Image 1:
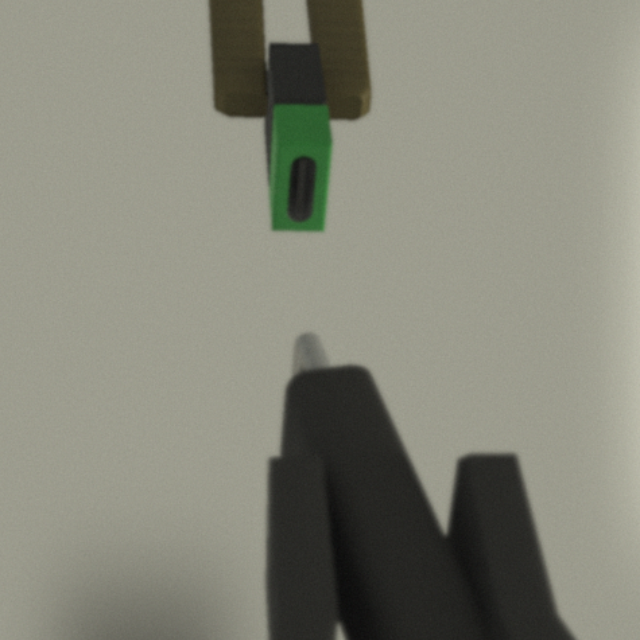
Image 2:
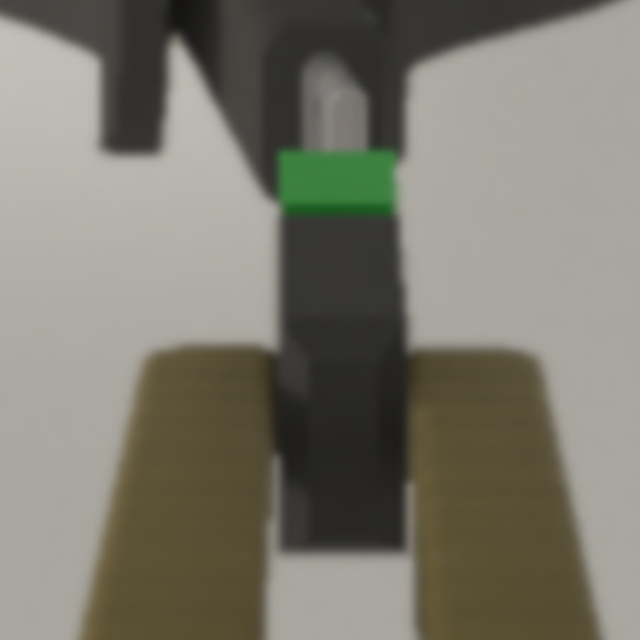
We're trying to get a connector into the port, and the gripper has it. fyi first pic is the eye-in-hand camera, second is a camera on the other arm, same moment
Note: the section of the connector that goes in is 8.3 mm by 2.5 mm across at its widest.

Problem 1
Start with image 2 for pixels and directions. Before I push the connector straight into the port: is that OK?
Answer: Not yet. Swing the connector's rear end 11.3° to the right, pivoting on its tip. Move the connector 0.09 cm to the left and 0.35 cm nearer to the camera. Then push it straight in.

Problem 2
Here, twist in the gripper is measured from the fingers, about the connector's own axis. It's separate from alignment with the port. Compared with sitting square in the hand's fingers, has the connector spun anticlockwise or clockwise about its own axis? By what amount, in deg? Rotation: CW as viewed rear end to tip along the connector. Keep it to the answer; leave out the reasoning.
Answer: 2.3° clockwise
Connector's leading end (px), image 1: [304, 364]
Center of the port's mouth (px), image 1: [301, 189]
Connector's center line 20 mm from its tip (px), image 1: [364, 514]
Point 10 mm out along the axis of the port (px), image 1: [307, 243]
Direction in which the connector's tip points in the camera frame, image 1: [-0.21, -0.62, 0.76]
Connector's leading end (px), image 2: [347, 155]
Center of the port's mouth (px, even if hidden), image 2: [335, 256]
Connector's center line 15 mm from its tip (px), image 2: [297, 74]
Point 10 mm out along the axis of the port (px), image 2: [333, 188]
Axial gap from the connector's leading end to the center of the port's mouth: 2.50 cm
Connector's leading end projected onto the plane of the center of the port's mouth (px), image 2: [355, 318]
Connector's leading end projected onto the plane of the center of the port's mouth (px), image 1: [290, 215]

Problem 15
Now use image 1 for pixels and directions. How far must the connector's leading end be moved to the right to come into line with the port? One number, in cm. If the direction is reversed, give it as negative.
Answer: 0.15

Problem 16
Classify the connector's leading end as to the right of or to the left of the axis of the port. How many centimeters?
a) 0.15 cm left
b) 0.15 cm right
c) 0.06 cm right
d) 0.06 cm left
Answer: a
